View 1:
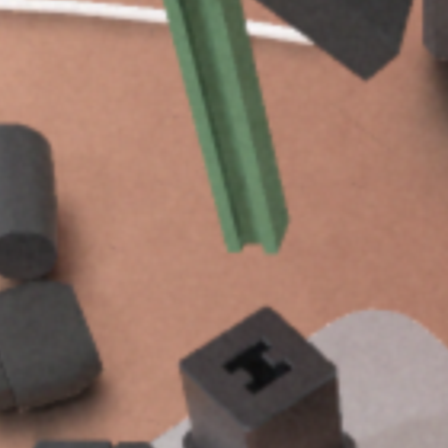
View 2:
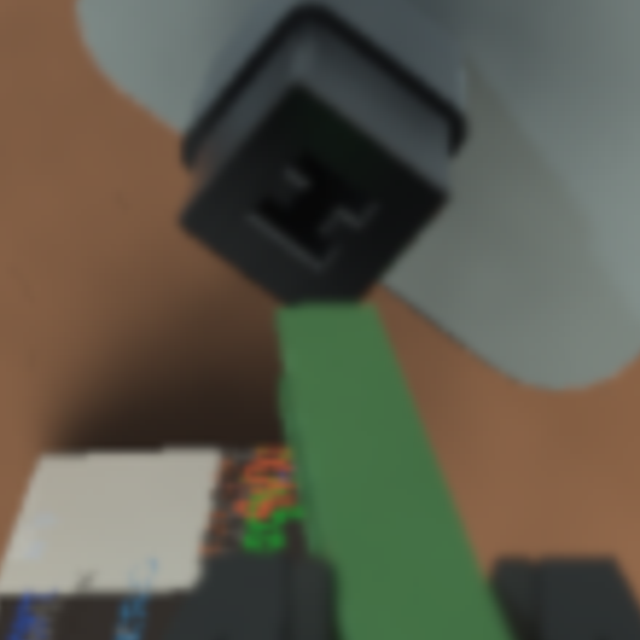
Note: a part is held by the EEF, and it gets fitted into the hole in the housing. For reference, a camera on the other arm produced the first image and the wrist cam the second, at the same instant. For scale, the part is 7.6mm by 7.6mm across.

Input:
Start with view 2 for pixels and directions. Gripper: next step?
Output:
Tilt the part's back end 6° to the left and 8° further from the camera, pivoting on its tip. Turn it 39° clockwise, as seen from its back end. Move the part 0.0026 m to the left and 0.0019 m nearer to the camera. Then guide it straight in.
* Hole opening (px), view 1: (257, 365)
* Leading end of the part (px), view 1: (259, 238)
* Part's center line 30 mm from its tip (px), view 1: (216, 58)
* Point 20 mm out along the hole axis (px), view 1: (245, 279)
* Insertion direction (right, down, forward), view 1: [-0.01, 0.54, 0.84]
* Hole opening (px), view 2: (313, 210)
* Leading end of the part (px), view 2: (326, 350)
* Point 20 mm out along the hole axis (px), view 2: (300, 293)
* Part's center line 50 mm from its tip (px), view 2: (401, 608)
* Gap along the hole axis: 0.0265 m
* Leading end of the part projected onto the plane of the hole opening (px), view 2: (338, 232)
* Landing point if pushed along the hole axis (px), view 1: (274, 356)
